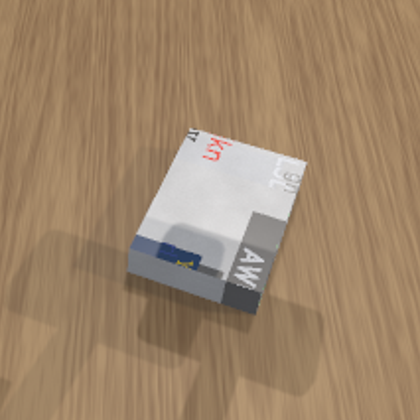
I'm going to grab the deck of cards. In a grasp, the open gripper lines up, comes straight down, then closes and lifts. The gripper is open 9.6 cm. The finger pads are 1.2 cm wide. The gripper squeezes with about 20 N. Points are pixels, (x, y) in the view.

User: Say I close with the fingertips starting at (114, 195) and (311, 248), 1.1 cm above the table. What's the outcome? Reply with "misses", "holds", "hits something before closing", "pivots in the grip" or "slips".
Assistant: holds
